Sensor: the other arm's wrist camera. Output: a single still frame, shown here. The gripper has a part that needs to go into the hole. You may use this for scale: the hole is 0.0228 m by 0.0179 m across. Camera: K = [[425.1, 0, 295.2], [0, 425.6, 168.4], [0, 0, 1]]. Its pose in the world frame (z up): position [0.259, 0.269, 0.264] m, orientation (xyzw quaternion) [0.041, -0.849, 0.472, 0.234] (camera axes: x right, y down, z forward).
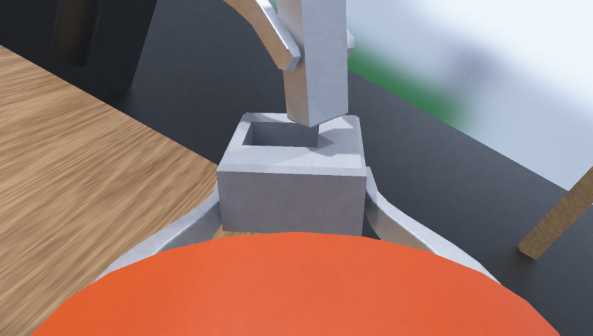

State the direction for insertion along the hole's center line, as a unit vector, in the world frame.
[-0.43, 0.07, -0.90]
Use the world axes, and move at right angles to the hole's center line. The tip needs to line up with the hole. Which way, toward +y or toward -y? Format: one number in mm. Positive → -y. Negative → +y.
6.3
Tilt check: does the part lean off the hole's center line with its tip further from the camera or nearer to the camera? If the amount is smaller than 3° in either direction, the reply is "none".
none
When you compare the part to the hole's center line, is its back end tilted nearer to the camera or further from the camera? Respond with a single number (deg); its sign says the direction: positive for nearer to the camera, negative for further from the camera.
-2
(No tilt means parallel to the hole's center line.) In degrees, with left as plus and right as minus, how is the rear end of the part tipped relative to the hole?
+4°
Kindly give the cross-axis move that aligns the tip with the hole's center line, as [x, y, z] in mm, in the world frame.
[8.9, -6.3, -4.8]
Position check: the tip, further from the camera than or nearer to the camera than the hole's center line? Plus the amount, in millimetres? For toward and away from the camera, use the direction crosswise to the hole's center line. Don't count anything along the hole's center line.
nearer, 4.6 mm
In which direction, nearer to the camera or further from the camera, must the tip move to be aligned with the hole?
further
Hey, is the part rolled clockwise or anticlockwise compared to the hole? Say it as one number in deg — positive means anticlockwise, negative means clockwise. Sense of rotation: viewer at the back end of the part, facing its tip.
43
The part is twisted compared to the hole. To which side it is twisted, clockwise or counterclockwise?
Counterclockwise
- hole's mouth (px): [282, 133]
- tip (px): [318, 117]
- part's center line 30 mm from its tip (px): [312, 12]
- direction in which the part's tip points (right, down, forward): [0.08, 0.88, 0.46]
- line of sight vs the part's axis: 69°
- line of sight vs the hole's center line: 65°
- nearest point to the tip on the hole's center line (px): [282, 112]
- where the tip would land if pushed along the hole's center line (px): [317, 140]
